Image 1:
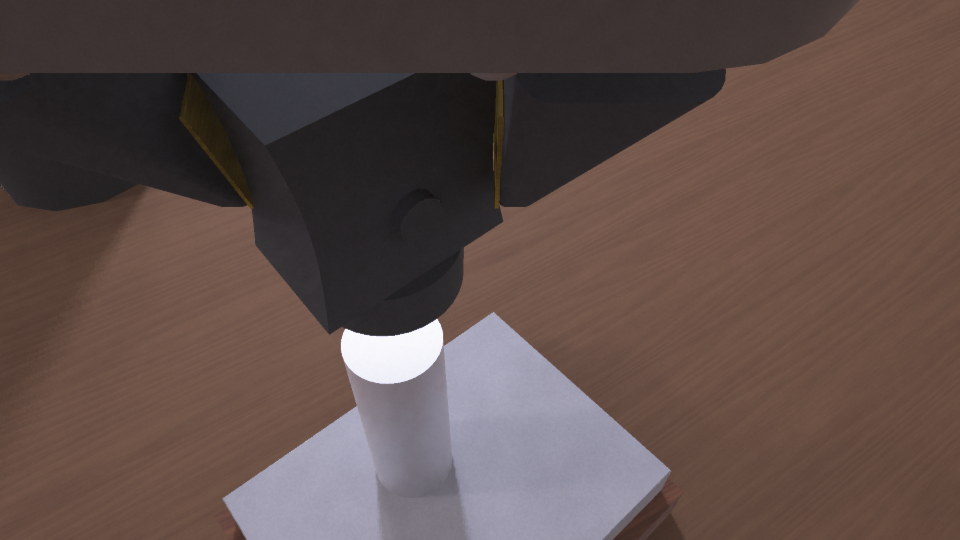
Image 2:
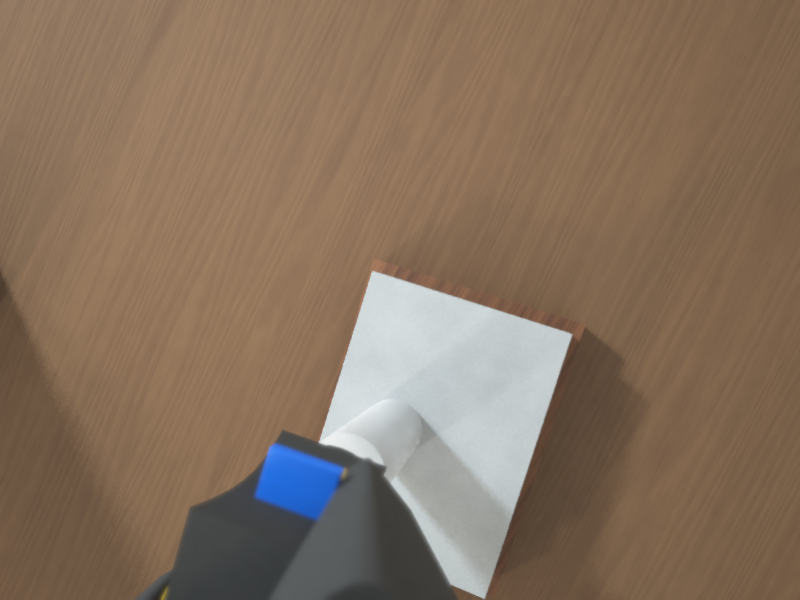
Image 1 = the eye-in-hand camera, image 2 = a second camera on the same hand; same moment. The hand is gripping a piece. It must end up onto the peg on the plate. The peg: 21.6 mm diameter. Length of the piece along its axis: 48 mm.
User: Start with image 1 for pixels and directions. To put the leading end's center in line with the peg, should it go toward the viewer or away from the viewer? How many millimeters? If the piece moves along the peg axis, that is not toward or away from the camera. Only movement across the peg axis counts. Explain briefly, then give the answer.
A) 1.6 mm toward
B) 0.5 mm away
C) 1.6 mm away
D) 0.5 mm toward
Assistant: Image 1: leading end at (388, 272), peg at (392, 339)
Image 2: leading end at (324, 504), peg at (345, 474)
Let g be the gap along the axis, d the offset away from image 1's camera, and s the offset to the right in image 1
s ≈ 1.5 mm
In image 1 it looks 12.3 mm out along the axis: 0.6 g + 0.8 d - 0.01 s = 12.3
In image 2 it looks 1.6 mm across the axis (down is positive): -1.0 d + 0.01 s = 1.6
Solving: g = 22.6 mm, d = -1.6 mm
Final answer: C

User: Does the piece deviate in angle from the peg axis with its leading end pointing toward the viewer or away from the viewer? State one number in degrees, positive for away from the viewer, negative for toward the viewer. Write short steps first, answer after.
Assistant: Leading end at (388, 272)
30 mm back along its center line: (368, 148)
If it were straight, that would be at (365, 136)
The difference has a component of 12.1 px toward the viewer
At about 4.07 px/mm, that's 12.1 / 4.07 = 3.0 mm
Its tail end leans asin(3.0 / 30) = 6° that way, so its leading end points away from the viewer
Final answer: 6

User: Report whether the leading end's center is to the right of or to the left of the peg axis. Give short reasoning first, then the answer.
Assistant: Leading end at (388, 272), peg at (392, 339)
Gap along the axis ≈ 22.8 mm
Pushed straight on, it lands at (400, 344)
Its miss has a component of 7.0 px to the right
Scale that way ≈ 4.78 px/mm
Offset = 7.0 / 4.78 = 1.5 mm
Final answer: Right

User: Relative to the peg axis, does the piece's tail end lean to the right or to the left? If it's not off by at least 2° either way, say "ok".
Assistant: ok

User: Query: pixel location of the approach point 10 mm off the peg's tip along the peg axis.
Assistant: (387, 310)

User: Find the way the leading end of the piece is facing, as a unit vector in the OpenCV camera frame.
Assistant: [-0.02, 0.60, 0.80]

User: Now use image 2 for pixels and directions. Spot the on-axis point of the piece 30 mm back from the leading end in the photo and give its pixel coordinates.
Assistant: (277, 578)

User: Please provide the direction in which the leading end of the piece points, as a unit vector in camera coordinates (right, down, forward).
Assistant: [0.14, -0.06, 0.99]

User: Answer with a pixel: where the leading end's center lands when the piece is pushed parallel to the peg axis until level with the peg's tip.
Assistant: (353, 475)
